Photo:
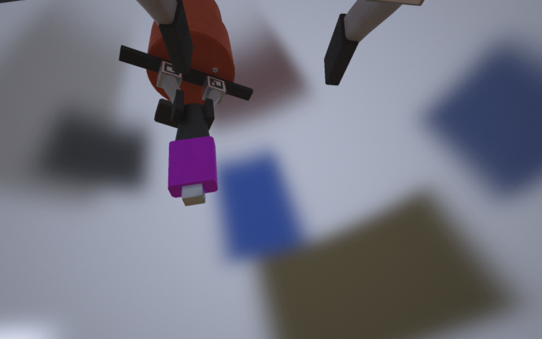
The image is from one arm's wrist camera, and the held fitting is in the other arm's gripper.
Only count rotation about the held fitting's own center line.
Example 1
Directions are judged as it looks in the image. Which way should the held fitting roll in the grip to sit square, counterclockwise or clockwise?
Clockwise
